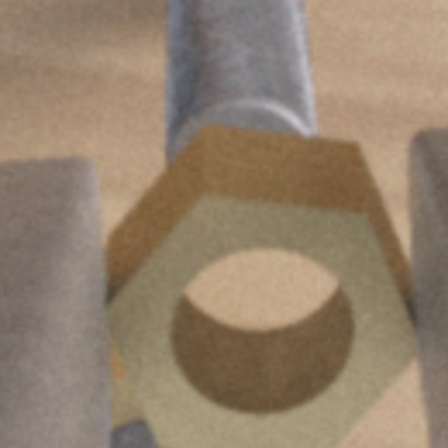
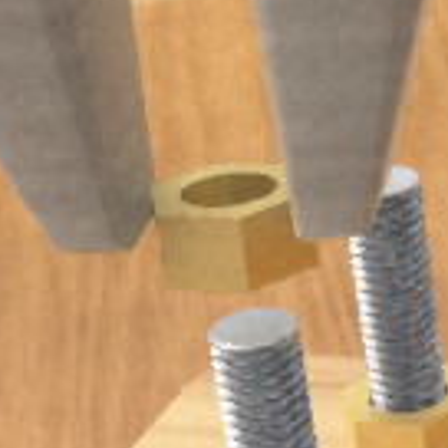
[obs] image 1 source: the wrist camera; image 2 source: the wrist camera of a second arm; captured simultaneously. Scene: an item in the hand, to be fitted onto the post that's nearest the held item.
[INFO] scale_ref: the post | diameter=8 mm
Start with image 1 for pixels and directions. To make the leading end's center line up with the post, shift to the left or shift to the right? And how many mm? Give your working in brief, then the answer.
Leading end at (260, 251), post at (243, 174)
Gap along the axis ≈ 5.3 mm
Pushed straight on, it lands at (257, 197)
Its miss has a component of 13.0 px to the right
Scale that way ≈ 20.1 px/mm
Offset = 13.0 / 20.1 = 0.6 mm
Final answer: 0.6 mm left
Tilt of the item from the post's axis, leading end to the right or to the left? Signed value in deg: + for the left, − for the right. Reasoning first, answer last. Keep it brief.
Leading end at (260, 251)
10 mm back along its center line: (263, 374)
If it were straight, that would be at (267, 364)
The difference has a component of 3.7 px to the left
At about 22.79 px/mm, that's 3.7 / 22.79 = 0.2 mm
Its back end leans asin(0.2 / 10) = 1° that way, so its leading end points to the right
Final answer: -1
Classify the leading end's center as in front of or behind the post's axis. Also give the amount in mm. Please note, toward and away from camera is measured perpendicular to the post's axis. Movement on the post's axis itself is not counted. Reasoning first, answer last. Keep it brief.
Image 1: leading end at (260, 251), post at (243, 174)
Image 2: leading end at (239, 264), post at (252, 326)
Let g be the gap along the axis, d the offset away from image 1's camera, and s the offset to the right in image 1
s ≈ 0.6 mm
In image 1 it looks 3.6 mm out along the axis: 0.45 g + 0.89 d = 3.6
In image 2 it looks 5.4 mm out along the axis: 0.91 g + 0.41 d + 0.11 s = 5.4
Solving: g = 5.2 mm, d = 1.4 mm
Final answer: 1.4 mm behind
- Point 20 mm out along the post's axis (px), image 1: (253, 397)
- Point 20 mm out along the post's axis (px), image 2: (216, 108)
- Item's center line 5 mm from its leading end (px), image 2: (231, 209)
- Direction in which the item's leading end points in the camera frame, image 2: [0.07, 0.92, 0.39]
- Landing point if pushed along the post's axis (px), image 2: (248, 320)
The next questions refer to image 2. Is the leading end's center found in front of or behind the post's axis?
Behind
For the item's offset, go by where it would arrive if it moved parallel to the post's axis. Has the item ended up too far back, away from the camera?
Yes
